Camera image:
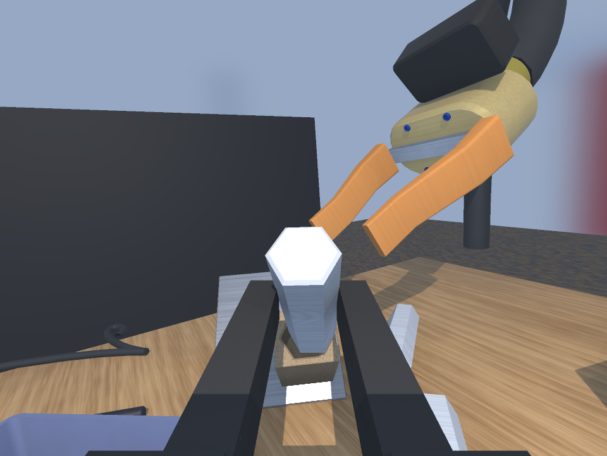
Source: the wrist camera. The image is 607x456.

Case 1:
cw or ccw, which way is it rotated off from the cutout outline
cw

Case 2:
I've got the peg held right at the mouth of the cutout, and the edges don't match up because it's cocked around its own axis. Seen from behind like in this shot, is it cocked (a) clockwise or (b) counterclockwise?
a

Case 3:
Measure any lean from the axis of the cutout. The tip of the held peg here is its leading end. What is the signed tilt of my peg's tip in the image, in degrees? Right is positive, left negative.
3°

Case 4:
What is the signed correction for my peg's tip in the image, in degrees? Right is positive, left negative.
-3°

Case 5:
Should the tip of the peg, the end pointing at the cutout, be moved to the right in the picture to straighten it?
No

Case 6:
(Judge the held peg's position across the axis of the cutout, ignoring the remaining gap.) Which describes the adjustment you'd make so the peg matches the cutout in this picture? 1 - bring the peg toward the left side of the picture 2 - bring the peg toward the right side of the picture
1

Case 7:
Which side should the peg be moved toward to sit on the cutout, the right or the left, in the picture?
left
